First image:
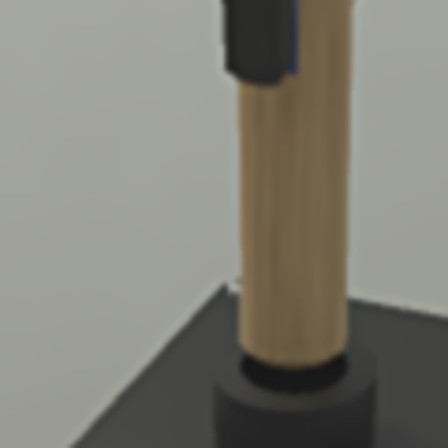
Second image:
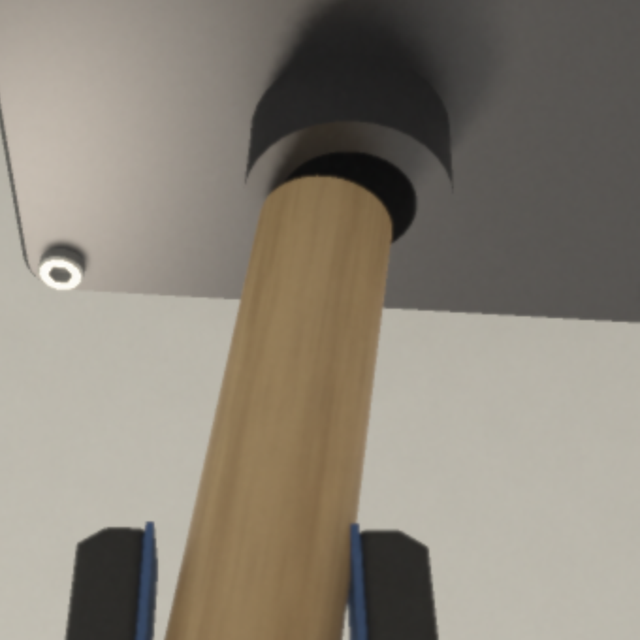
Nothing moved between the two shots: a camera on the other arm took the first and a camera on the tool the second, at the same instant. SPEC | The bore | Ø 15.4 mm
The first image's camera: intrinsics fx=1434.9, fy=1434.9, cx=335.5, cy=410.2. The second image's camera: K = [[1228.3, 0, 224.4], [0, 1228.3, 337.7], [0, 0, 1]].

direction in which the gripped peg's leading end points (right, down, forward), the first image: [-0.02, 0.88, 0.48]
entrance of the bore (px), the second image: (347, 205)
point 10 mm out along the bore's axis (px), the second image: (345, 268)
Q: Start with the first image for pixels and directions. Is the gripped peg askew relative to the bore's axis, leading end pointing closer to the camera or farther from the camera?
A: closer
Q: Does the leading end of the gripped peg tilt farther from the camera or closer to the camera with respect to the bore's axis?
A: closer
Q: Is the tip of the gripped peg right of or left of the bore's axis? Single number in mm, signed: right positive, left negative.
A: -0.1
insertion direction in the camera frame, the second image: [0.09, -0.74, 0.67]
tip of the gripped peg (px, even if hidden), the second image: (326, 218)
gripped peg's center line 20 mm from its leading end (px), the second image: (302, 354)
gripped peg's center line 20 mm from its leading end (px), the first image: (294, 213)
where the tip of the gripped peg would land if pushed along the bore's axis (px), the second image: (326, 211)
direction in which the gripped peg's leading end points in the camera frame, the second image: [0.17, -0.75, 0.64]
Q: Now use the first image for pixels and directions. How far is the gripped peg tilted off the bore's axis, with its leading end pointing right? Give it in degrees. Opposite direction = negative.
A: -0.6
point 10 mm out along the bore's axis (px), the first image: (293, 302)
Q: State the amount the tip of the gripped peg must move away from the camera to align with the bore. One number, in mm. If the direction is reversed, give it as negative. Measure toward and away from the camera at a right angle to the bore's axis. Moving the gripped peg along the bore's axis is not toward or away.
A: -2.4
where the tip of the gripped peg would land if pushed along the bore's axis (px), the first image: (293, 355)
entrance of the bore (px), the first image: (294, 364)
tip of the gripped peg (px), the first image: (293, 348)
